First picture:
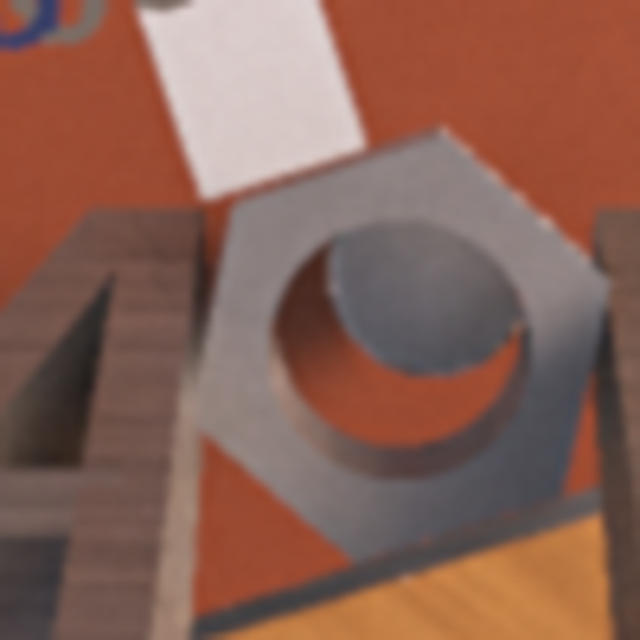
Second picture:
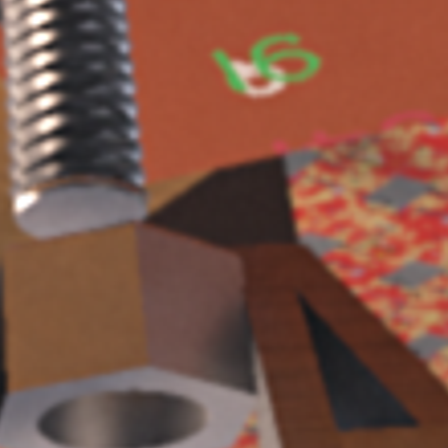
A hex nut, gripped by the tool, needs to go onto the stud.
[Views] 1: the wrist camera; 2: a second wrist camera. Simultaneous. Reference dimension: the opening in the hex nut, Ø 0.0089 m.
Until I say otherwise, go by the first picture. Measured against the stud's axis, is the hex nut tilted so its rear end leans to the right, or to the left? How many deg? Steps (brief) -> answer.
Leading end at x=398, y=325
10 mm back along its center line: x=401, y=365
If it were straight, that would be at x=400, y=365
The difference has a component of 0.7 px to the right
At about 31.11 px/mm, that's 0.7 / 31.11 = 0.0 mm
Its rear end leans asin(0.0 / 10) = 0° that way
So: 0 degrees

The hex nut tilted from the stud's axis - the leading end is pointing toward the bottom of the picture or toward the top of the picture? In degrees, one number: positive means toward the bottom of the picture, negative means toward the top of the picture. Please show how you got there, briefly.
Leading end at x=398, y=325
10 mm back along its center line: x=401, y=365
If it were straight, that would be at x=400, y=365
The difference has a component of 0.2 px toward the top of the picture
At about 30.79 px/mm, that's 0.2 / 30.79 = 0.0 mm
Its rear end leans asin(0.0 / 10) = 0° that way
So: 0

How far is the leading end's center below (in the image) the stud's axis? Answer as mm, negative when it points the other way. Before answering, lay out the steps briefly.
Leading end at x=398, y=325, stud at x=433, y=276
Gap along the axis ≈ 3.8 mm
Pushed straight on, it lands at x=397, y=312
Its miss has a component of 36.0 px toward the bottom of the picture
Scale that way ≈ 26.4 px/mm
Offset = 36.0 / 26.4 = 1.4 mm
So: 1.4
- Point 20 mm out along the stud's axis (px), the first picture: x=447, y=349
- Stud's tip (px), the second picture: x=80, y=215
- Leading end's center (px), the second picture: x=110, y=276
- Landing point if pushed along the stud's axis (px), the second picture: x=103, y=203

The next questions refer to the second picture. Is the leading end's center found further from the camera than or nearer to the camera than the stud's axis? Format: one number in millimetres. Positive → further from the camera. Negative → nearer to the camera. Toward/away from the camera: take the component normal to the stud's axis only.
-1.4

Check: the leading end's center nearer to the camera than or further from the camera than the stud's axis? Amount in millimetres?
Nearer, 1.4 mm
